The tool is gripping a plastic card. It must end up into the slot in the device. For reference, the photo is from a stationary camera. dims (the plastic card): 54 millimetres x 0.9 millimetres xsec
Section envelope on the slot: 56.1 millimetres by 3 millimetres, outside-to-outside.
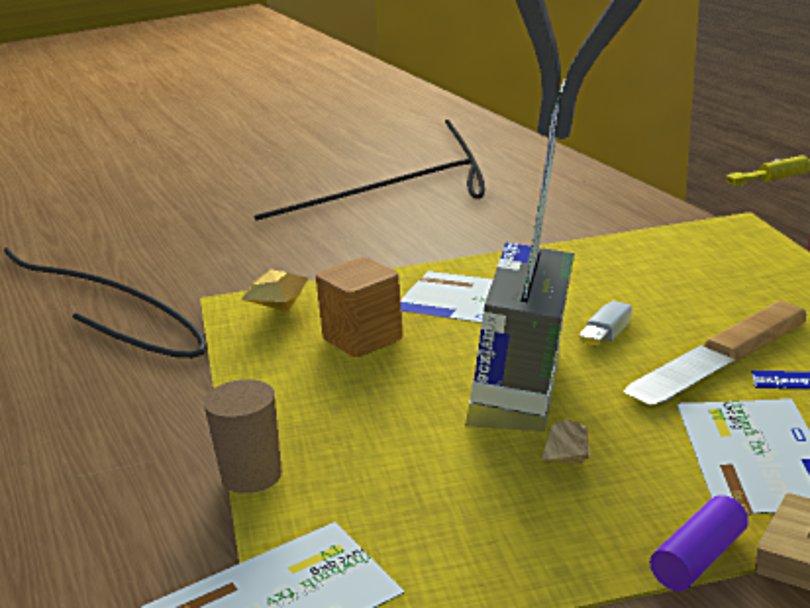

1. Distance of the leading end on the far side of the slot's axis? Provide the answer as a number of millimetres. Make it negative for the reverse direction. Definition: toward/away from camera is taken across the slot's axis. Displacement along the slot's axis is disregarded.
0.0
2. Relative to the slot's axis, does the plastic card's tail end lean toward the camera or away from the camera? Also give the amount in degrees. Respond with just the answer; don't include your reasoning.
0 deg
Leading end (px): (531, 274)
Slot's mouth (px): (531, 275)
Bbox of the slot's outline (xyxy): [520, 251, 540, 302]
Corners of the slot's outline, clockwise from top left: (534, 251), (540, 252), (527, 302), (520, 301)
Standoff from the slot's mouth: 0.7 mm
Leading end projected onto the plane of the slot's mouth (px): (531, 275)
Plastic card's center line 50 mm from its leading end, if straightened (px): (547, 174)
